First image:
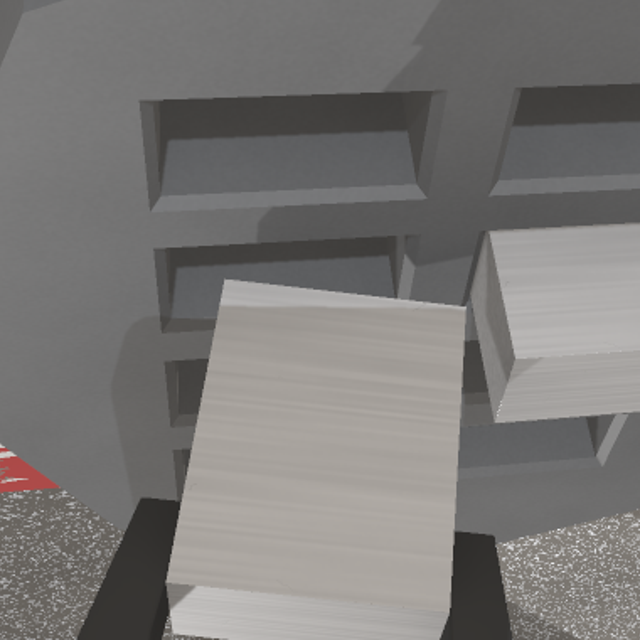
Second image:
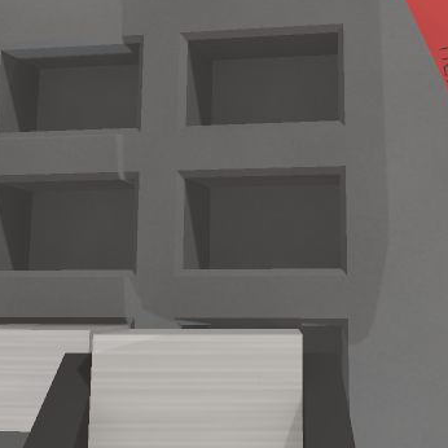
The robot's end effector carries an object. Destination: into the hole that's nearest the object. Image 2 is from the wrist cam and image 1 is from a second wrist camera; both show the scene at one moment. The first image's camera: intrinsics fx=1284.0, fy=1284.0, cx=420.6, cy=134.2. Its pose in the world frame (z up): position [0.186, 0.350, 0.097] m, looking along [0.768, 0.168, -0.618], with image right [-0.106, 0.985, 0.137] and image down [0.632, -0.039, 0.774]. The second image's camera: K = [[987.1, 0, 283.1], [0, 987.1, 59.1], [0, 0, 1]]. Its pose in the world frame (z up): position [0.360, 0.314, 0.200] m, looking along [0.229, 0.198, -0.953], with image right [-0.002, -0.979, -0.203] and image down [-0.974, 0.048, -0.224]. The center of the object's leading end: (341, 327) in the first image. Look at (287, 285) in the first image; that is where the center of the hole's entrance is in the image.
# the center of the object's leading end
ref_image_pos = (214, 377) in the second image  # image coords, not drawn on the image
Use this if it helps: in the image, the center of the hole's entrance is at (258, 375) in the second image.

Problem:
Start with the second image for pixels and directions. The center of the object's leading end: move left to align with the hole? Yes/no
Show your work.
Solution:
Leading end at (214, 377), hole at (258, 375)
Gap along the axis ≈ 7.5 mm
Pushed straight in, it lands at (224, 374)
Its miss has a component of 34.2 px left
Scale that way ≈ 4.79 px/mm
Offset = 34.2 / 4.79 = 7.1 mm
So: no

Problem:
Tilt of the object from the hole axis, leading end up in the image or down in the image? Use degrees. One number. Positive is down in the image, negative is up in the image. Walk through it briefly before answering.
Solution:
Leading end at (214, 377)
30 mm back along its center line: (202, 390)
If it were straight, that would be at (166, 392)
The difference has a component of 2.8 px up in the image
At about 6.3 px/mm, that's 2.8 / 6.3 = 0.4 mm
Its back end leans asin(0.4 / 30) = 1° that way, so its leading end points down in the image
So: 1

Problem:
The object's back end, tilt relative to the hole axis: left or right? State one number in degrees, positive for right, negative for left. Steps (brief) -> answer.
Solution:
Leading end at (214, 377)
30 mm back along its center line: (202, 390)
If it were straight, that would be at (166, 392)
The difference has a component of 35.1 px right
At about 5.75 px/mm, that's 35.1 / 5.75 = 6.1 mm
Its back end leans asin(6.1 / 30) = 12° that way, so its leading end points left
So: 12
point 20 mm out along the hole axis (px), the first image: (298, 411)
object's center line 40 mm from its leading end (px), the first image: (306, 612)
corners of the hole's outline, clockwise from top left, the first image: (165, 254), (409, 240), (397, 313), (171, 327)
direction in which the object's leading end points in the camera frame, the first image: [0.07, -0.78, 0.63]
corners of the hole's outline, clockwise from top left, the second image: (179, 325), (340, 325), (342, 428), (177, 423)
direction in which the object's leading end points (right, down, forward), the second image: [0.00, 0.24, 0.97]
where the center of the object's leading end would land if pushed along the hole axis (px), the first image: (336, 282)

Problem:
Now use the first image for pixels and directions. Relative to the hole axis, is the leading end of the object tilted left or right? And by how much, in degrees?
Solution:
right, 12 degrees

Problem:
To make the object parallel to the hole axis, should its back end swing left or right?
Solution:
right
